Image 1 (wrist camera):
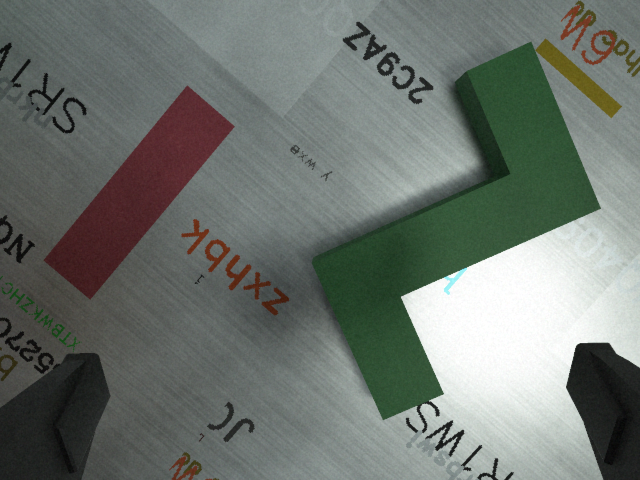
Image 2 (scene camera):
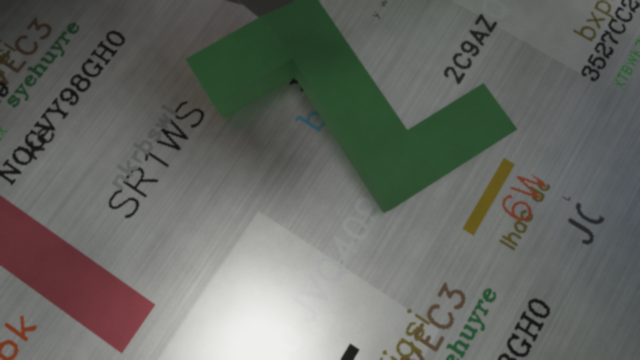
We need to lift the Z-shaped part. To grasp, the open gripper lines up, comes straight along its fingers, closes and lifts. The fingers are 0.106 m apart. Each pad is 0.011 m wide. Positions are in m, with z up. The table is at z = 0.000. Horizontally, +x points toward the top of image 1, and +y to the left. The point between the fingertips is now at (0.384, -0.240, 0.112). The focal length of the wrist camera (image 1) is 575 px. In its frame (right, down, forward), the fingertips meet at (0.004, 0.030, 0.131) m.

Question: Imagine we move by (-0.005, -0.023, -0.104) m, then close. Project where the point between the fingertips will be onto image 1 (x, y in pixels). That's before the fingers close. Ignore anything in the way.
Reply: (390, 306)

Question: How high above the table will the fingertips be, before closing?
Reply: 0.009 m

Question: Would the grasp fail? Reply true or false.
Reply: false

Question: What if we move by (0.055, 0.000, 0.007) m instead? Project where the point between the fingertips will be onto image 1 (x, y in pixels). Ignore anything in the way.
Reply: (336, 121)

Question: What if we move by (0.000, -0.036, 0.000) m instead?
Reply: (494, 371)

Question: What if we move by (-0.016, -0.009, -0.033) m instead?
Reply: (364, 389)

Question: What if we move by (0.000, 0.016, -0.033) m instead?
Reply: (278, 335)
